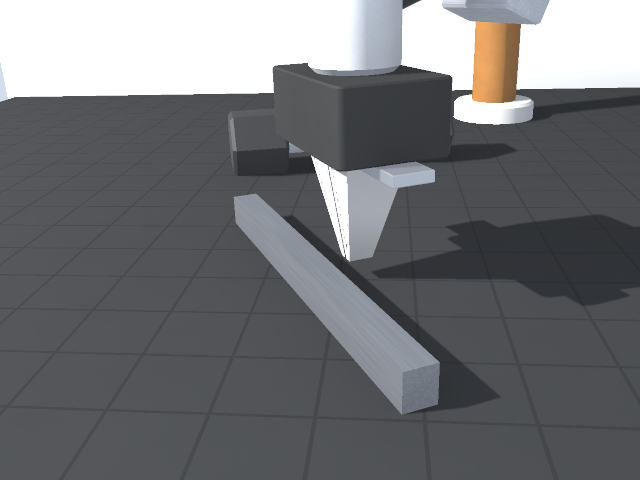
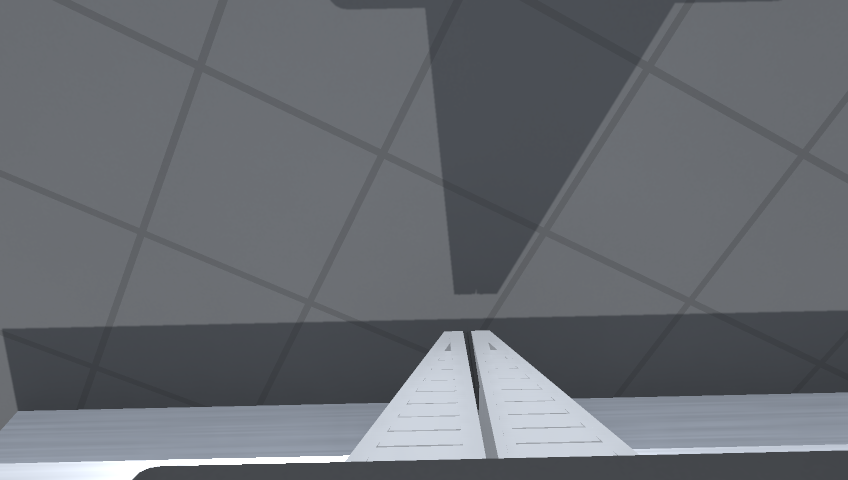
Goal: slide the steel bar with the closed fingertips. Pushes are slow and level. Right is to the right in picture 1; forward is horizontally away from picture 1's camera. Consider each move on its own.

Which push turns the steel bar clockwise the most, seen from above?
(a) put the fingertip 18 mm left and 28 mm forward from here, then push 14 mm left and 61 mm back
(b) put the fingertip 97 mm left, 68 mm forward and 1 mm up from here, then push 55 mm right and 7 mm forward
(b)
